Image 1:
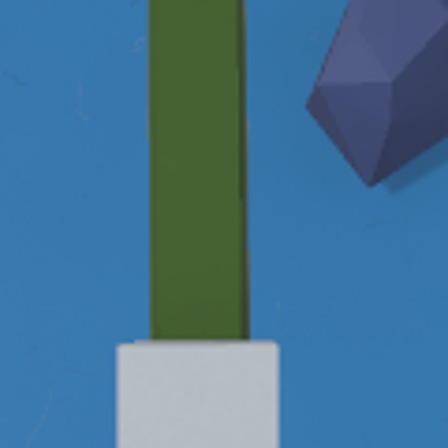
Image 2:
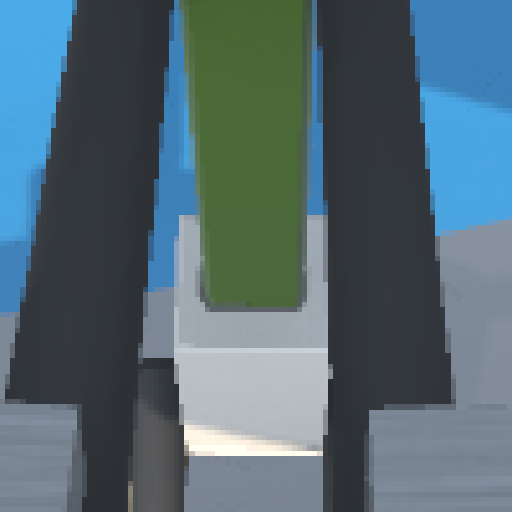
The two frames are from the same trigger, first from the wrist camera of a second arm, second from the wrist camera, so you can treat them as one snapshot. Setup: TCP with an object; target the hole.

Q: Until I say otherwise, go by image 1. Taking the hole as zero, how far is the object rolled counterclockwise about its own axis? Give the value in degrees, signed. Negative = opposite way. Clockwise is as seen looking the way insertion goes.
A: 0
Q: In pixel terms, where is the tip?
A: x=200, y=341
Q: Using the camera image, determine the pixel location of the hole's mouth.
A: x=199, y=342
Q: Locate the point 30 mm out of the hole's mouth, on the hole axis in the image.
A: x=196, y=26
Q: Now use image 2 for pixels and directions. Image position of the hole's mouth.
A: x=253, y=281
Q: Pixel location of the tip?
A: x=254, y=279
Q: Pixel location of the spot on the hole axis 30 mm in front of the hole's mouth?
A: x=250, y=123
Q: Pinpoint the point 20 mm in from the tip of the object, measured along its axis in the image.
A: x=251, y=181
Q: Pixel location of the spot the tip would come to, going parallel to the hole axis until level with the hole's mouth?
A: x=254, y=280
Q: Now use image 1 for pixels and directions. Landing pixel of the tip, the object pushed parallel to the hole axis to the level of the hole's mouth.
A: x=200, y=342
